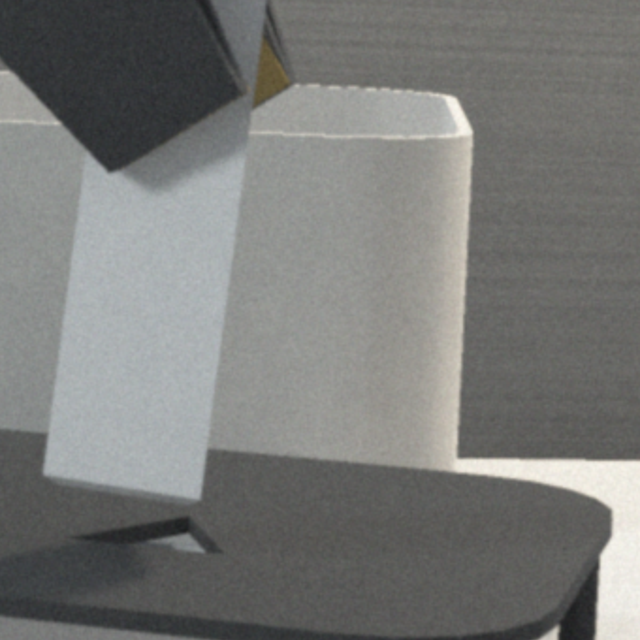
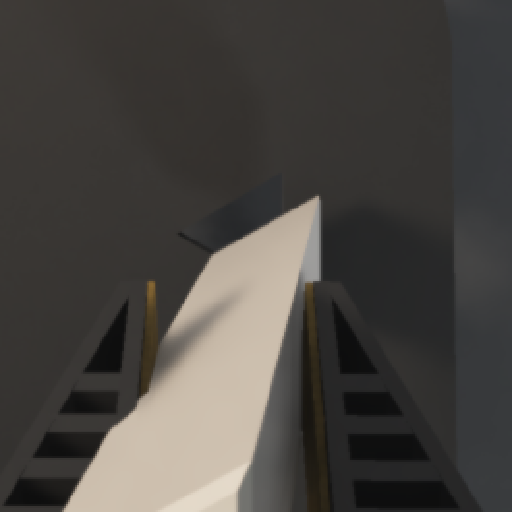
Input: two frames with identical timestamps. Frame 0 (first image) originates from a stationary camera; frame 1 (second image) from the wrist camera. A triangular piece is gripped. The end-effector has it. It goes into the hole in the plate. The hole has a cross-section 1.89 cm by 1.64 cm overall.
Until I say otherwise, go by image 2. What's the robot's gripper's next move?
Tilt the triangular piece's tail end 7° right and 4° farther from the camera, pivoting on its tip. Move the triangular piece 0.51 cm left and 0.21 cm closer to the camera. Then slide it straight in.

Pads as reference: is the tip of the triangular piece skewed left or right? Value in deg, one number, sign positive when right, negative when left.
+7
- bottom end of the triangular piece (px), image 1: (134, 491)
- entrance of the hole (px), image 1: (160, 535)
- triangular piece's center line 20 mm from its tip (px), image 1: (158, 316)
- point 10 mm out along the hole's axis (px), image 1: (163, 450)
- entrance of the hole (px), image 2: (247, 234)
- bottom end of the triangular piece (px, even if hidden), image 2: (283, 257)
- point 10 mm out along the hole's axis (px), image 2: (248, 254)
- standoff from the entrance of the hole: 0.61 cm
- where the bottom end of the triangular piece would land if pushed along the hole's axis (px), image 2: (281, 244)
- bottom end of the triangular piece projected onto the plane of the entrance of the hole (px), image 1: (133, 544)
